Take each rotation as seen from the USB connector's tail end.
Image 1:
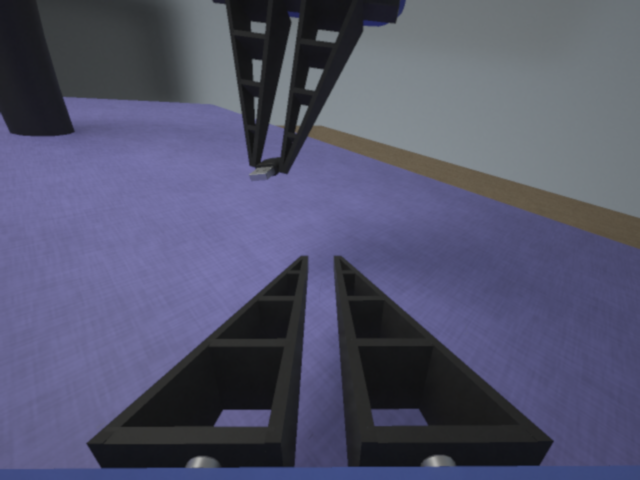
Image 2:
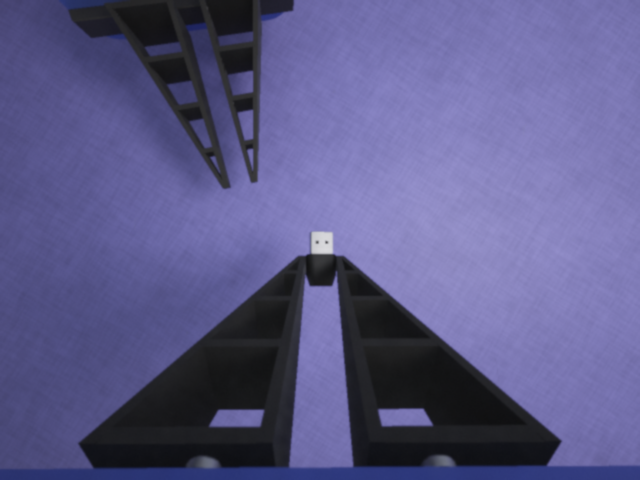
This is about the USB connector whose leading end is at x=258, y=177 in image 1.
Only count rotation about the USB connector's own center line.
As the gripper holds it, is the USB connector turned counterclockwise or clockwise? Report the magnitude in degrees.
Clockwise, 16 deg

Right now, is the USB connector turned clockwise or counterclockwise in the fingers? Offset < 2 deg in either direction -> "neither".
Clockwise
